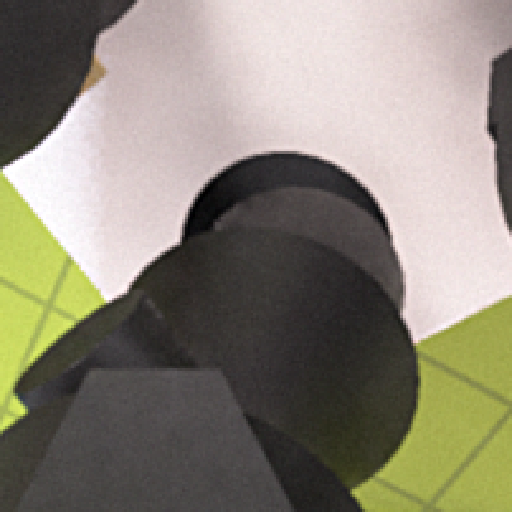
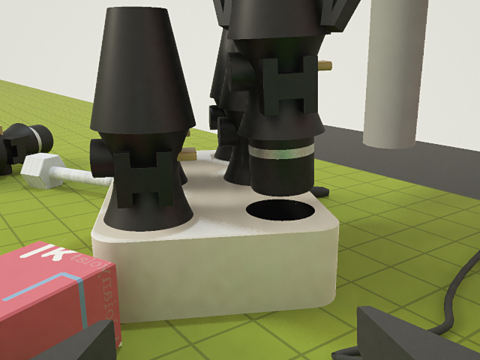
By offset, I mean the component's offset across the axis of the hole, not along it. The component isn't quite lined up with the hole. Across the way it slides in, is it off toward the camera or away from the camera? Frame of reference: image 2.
away

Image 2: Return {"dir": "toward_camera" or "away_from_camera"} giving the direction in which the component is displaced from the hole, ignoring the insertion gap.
{"dir": "away_from_camera"}

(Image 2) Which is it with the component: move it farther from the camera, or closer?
Move it closer to the camera, 3.1 mm.

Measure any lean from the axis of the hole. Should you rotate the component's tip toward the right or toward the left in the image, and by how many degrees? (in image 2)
Toward the left, 2°

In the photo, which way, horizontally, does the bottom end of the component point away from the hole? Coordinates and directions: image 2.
Right

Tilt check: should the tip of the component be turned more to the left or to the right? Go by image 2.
left

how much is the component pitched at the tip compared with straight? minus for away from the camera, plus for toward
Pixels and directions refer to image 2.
-2°

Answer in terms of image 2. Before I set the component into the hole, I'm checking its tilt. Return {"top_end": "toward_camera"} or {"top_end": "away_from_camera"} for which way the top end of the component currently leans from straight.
{"top_end": "toward_camera"}

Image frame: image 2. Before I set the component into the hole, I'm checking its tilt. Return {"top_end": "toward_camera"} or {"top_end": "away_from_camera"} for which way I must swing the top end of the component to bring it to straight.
{"top_end": "away_from_camera"}

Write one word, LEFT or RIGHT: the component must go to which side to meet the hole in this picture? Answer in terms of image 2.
LEFT

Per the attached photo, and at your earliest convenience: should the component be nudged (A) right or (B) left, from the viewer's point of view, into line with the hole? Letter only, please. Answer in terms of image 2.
B
